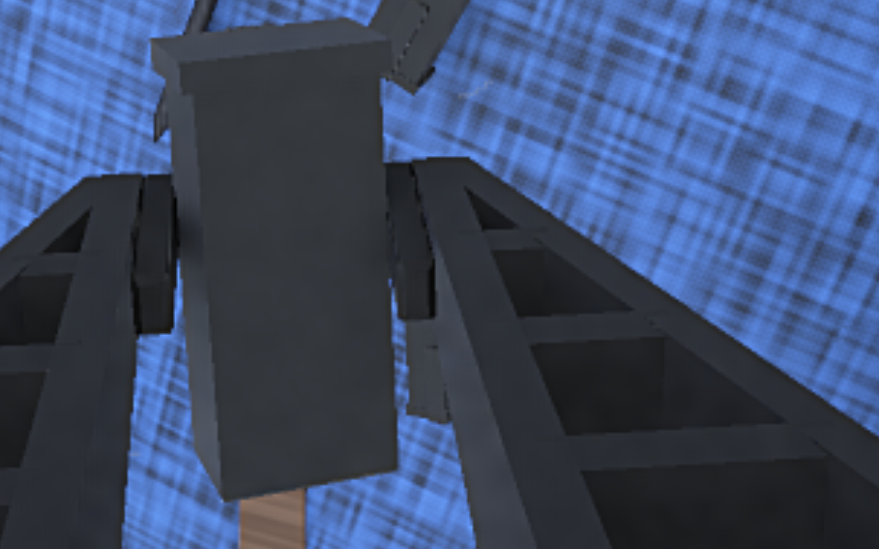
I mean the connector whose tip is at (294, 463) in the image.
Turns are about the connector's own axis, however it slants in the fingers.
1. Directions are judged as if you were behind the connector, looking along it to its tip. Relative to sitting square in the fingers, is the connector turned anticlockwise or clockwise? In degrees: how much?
Anticlockwise, 14.3°
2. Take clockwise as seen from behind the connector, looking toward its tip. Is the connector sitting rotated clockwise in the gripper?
No
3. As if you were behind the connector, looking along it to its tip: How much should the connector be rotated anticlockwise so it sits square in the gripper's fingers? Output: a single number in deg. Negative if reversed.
-14.3
